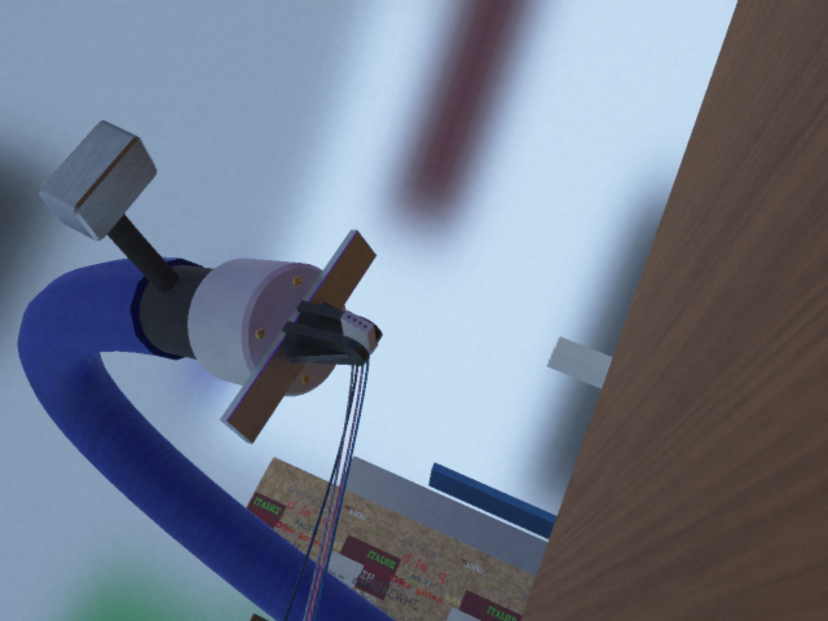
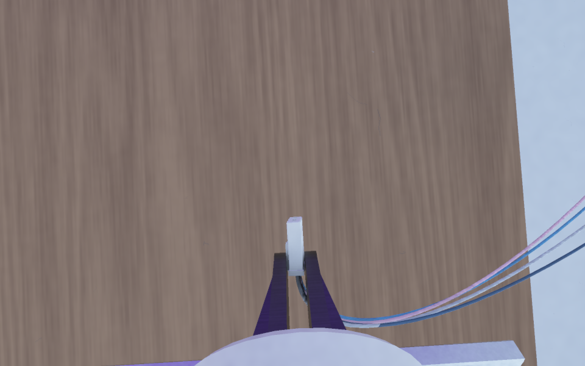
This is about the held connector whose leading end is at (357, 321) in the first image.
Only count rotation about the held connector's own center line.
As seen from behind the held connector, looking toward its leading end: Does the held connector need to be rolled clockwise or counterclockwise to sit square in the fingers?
Clockwise
